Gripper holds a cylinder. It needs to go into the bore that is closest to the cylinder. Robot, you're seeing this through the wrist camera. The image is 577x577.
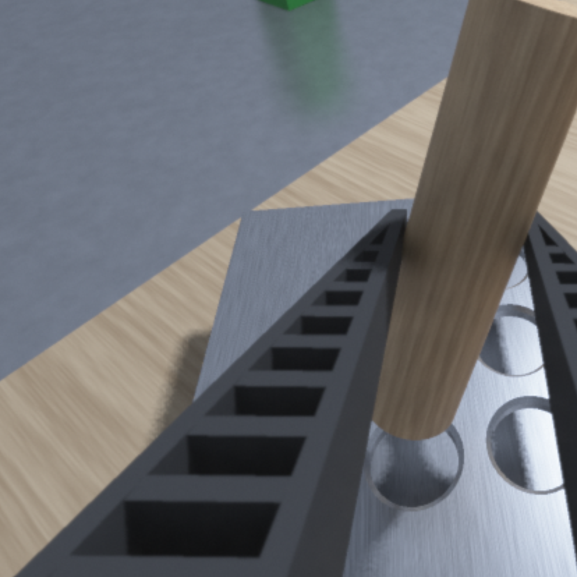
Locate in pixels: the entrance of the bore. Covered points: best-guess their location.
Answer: (414,456)

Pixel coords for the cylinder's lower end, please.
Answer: (409,397)

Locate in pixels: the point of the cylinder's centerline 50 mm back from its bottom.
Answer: (450,277)

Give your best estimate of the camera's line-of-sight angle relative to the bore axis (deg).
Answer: 23°

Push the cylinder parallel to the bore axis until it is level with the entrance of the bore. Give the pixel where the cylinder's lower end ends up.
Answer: (415,443)

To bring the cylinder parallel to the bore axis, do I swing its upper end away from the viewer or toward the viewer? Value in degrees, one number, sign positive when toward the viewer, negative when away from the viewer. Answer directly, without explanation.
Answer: 11

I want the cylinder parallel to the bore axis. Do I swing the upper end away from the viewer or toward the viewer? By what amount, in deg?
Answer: toward, 11°

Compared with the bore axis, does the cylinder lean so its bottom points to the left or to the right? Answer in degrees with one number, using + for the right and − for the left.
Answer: -18

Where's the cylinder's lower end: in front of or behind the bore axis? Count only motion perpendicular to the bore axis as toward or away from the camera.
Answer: behind

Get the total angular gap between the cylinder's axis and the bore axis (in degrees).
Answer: 21°
